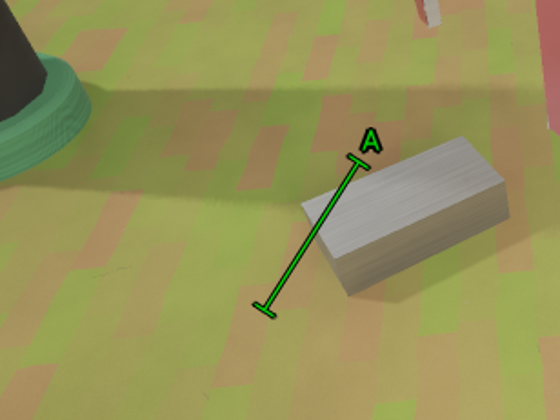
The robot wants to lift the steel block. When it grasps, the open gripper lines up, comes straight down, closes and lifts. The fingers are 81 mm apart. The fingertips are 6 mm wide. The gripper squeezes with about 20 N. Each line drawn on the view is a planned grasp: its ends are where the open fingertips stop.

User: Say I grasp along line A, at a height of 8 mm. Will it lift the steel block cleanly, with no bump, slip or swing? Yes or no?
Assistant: No
